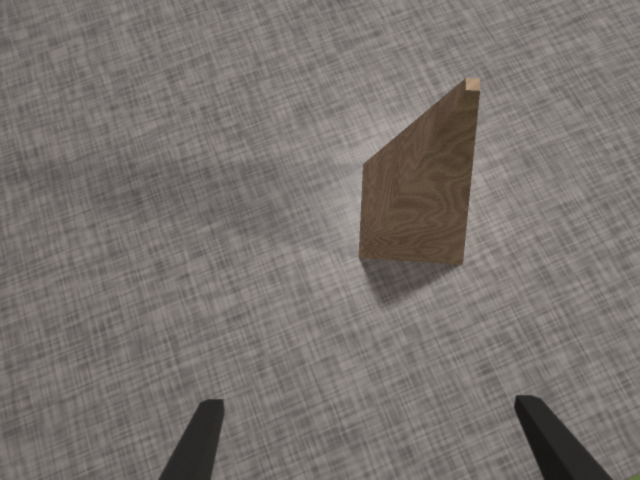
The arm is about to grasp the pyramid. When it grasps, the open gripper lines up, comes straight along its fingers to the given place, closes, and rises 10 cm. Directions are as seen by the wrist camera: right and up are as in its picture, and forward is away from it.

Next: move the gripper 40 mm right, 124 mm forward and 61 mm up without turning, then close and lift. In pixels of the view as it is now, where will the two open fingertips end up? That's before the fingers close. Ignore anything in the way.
(352, 200) and (493, 197)

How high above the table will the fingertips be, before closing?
39 mm

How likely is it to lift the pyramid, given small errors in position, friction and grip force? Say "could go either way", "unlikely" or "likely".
likely

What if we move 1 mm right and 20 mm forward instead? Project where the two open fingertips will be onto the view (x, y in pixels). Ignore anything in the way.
(241, 380) and (489, 377)

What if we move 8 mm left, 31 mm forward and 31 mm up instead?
(218, 270) and (447, 267)
